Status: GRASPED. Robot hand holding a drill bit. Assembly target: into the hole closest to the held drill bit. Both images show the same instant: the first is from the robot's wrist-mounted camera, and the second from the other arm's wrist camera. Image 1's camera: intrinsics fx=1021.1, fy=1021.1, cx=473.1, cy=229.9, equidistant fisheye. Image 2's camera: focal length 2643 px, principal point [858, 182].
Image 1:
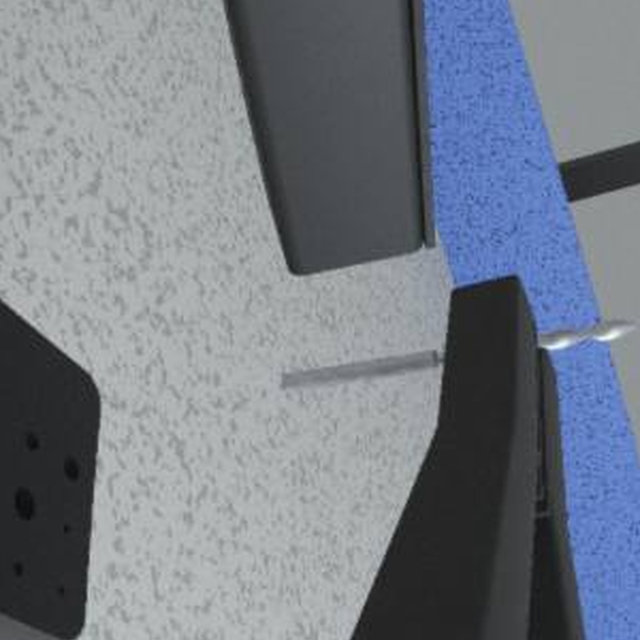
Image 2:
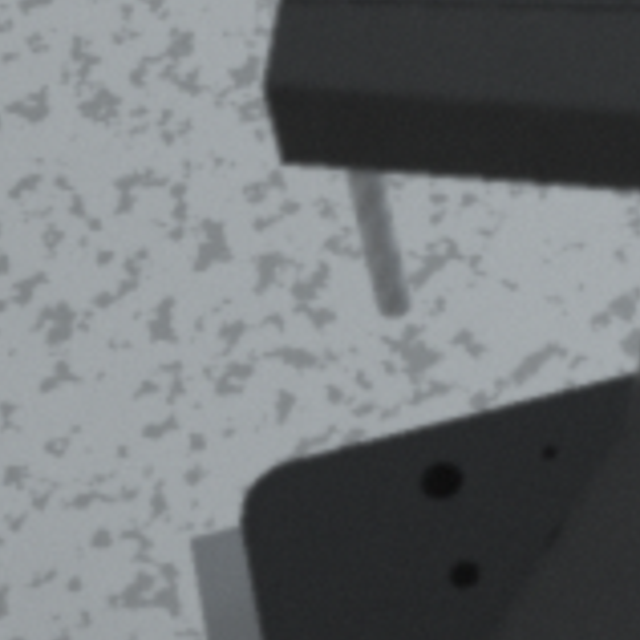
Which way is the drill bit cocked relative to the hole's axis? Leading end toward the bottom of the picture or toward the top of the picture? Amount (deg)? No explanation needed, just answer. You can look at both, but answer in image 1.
4.4° up
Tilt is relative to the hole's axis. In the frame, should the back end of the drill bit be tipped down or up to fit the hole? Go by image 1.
up
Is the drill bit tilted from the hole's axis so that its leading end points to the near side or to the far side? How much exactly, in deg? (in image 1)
5.0° to the near side
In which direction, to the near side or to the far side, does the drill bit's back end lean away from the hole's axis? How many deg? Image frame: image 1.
5.0° to the far side
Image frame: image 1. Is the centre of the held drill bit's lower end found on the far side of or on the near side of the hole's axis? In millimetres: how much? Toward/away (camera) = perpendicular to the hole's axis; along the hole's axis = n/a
0.6 mm to the near side
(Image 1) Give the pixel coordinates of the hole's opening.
[32, 441]
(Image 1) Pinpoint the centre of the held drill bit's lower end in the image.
[284, 383]
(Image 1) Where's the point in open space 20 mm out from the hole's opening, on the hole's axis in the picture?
[122, 421]
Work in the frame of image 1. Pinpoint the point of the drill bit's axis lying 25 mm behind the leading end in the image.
[438, 359]
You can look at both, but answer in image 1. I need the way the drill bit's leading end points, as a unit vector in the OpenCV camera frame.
[-0.98, 0.18, 0.10]
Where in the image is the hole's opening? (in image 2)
[464, 574]
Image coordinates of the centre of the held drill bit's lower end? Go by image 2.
[395, 307]
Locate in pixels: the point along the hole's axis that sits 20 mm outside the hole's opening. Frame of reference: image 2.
[438, 479]
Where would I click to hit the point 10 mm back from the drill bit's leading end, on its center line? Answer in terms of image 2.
[378, 233]
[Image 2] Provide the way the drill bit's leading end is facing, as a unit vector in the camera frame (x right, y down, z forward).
[0.02, 0.69, 0.73]
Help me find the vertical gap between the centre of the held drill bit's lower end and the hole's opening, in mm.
51.4
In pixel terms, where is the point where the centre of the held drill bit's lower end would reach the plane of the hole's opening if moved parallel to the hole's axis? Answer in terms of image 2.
[466, 578]
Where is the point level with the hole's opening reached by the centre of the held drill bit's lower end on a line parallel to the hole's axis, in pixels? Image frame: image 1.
[30, 441]
